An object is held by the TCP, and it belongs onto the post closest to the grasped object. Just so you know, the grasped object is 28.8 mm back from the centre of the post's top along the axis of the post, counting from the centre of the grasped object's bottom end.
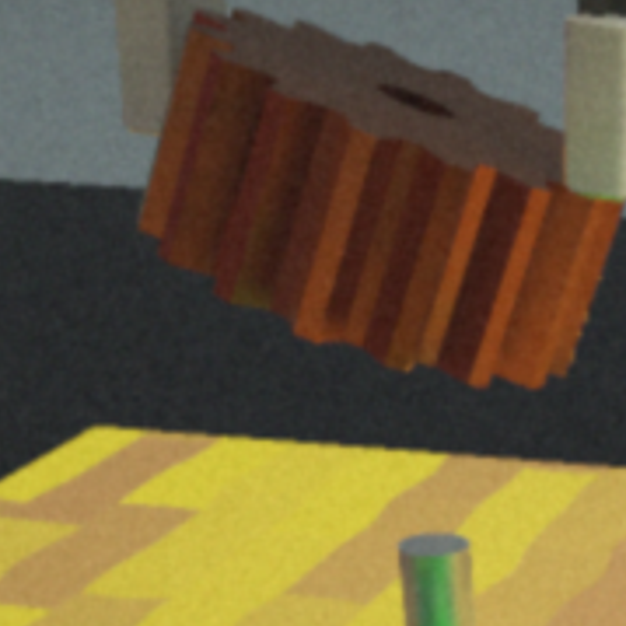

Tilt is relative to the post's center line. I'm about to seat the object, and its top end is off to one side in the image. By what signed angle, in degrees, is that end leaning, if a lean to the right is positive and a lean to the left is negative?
21°
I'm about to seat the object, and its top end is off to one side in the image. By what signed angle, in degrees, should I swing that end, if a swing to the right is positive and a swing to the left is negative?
-21°
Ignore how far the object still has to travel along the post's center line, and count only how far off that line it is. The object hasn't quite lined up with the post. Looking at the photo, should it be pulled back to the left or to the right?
It should be pulled back to the right.
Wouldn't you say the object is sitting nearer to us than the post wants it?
No
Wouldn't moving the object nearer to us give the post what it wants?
Yes
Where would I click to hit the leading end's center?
x=359, y=290
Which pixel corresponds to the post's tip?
x=434, y=544
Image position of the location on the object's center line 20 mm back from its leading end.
x=411, y=118
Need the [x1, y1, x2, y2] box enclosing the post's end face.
[397, 532, 470, 556]
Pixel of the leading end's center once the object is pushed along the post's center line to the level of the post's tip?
x=380, y=535
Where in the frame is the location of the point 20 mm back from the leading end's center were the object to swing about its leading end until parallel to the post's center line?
x=343, y=104
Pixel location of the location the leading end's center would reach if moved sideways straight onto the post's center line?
x=415, y=297
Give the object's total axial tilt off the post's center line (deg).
21 deg
